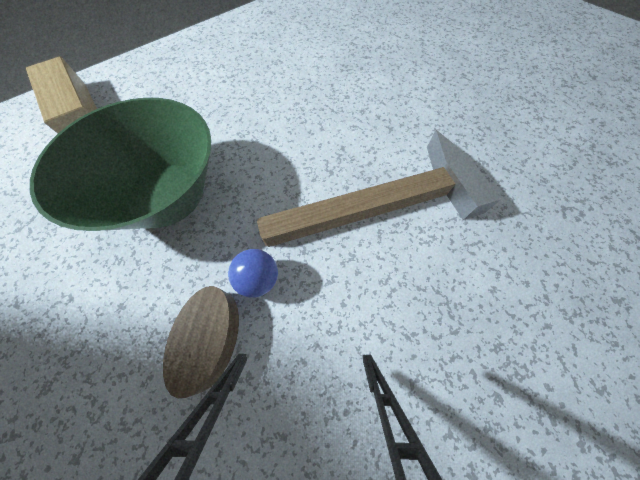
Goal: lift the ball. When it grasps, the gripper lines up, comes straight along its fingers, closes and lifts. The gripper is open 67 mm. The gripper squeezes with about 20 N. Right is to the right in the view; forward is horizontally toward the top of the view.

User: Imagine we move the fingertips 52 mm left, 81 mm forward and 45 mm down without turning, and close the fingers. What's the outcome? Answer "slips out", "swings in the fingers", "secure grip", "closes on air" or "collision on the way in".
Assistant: slips out

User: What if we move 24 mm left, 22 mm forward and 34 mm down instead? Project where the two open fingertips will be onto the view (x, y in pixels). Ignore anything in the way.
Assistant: [231, 323] and [321, 323]

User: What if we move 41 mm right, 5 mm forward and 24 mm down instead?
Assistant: [318, 348] and [417, 348]

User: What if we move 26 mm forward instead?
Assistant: [252, 310] and [359, 311]

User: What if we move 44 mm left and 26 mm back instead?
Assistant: [158, 410] and [283, 411]

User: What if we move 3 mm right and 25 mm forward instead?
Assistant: [256, 311] and [364, 312]

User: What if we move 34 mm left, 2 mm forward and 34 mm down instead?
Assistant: [213, 353] and [307, 353]

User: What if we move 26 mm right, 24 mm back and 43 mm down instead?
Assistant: [297, 393] and [393, 393]

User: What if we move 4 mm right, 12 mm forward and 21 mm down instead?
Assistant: [264, 336] and [363, 336]
